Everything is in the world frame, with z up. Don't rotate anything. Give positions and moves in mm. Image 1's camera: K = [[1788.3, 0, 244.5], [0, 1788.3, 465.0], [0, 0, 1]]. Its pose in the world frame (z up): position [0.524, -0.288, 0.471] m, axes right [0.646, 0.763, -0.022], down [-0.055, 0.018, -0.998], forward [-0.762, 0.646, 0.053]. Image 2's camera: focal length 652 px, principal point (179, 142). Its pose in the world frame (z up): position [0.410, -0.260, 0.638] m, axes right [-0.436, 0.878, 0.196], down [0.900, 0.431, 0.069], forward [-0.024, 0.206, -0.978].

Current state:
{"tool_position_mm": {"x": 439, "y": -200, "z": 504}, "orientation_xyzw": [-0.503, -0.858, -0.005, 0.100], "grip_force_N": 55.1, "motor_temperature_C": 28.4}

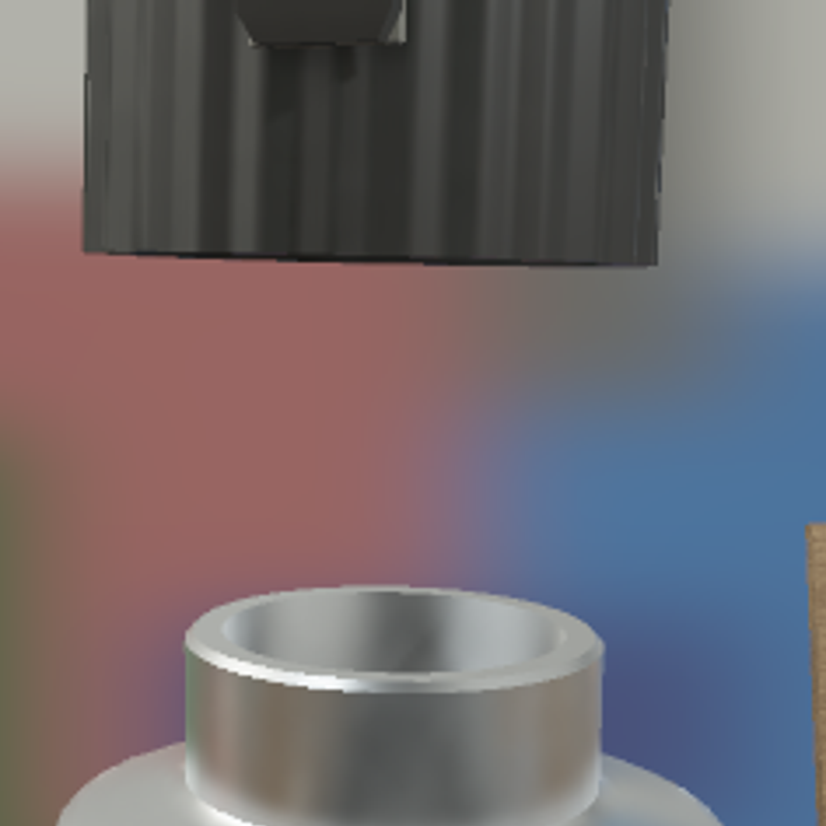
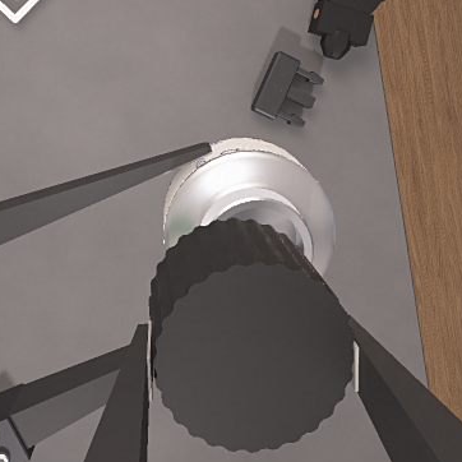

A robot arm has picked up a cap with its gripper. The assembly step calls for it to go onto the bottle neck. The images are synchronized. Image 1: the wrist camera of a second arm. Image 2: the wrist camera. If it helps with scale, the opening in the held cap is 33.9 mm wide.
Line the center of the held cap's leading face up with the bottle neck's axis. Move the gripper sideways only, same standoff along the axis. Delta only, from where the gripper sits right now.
{"x": -5, "y": 8, "z": 2}
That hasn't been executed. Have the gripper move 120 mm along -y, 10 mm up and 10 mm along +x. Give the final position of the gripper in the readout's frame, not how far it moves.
{"x": 449, "y": -320, "z": 514}
